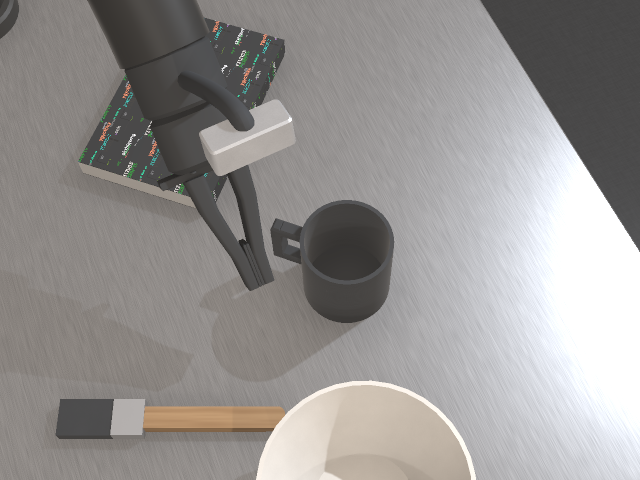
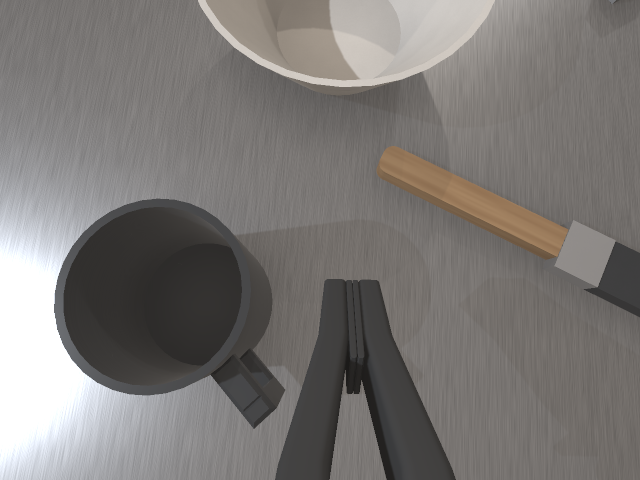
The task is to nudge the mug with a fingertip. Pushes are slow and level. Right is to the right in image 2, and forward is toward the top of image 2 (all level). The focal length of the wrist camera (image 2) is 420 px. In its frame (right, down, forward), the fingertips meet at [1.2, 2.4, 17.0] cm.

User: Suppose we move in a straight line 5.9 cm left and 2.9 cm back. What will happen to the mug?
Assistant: It slides, and turns clockwise by about 25° (seen from above).

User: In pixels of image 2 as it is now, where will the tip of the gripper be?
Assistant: [200, 372]

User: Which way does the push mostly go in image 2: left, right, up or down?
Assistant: left
